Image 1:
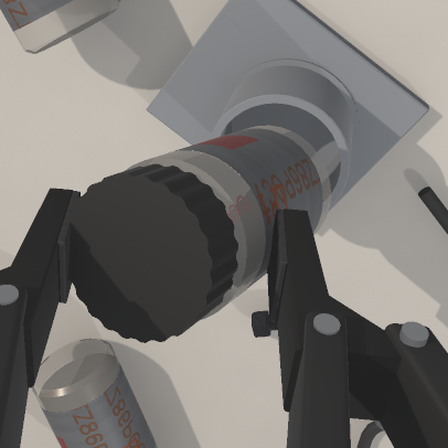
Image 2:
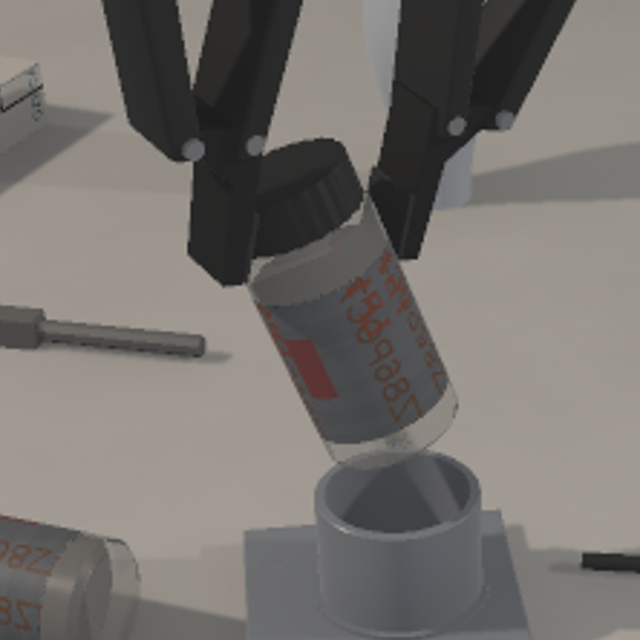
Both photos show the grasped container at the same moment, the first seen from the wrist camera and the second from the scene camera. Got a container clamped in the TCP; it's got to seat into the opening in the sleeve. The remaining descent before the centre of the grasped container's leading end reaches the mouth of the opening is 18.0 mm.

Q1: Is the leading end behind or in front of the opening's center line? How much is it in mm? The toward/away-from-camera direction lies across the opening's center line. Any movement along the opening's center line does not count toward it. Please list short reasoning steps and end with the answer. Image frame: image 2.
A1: Image 2: leading end at [395, 430], opening at [397, 491]
Image 1: leading end at [271, 187], opening at [276, 162]
Let g be the gap along the axis, d the offset away from image 2's camera, and s the offset to the right in image 2
s ≈ 0.2 mm
In image 2 it looks 15.3 mm out along the axis: 0.84 g + 0.55 d = 15.3
In image 1 it looks 7.2 mm out along the axis: 0.42 g - 0.81 d + 0.41 s = 7.2
Solving: g = 17.9 mm, d = 0.5 mm
Answer: Behind, 0.5 mm
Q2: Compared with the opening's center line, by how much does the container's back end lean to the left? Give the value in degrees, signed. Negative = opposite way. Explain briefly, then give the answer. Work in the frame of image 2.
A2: Leading end at [395, 430]
50 mm back along its center line: [318, 263]
If it were straight, that would be at [387, 251]
The difference has a component of 70.1 px to the left
At about 4.21 px/mm, that's 70.1 / 4.21 = 16.7 mm
Its back end leans asin(16.7 / 50) = 20° that way, so its leading end points to the right
Answer: 20
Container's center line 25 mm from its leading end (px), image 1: [235, 206]
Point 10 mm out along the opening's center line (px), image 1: [272, 176]
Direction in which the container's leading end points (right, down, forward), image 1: [0.46, -0.14, 0.87]
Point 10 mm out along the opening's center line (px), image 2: [396, 458]
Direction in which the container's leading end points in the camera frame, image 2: [0.34, 0.78, 0.53]
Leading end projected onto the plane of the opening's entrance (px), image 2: [398, 490]
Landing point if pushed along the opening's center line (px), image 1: [278, 161]
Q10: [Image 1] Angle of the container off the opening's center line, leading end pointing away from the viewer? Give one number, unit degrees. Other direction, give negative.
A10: 10
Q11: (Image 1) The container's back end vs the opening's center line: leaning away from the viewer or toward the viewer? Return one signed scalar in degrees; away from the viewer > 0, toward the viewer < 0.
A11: -10
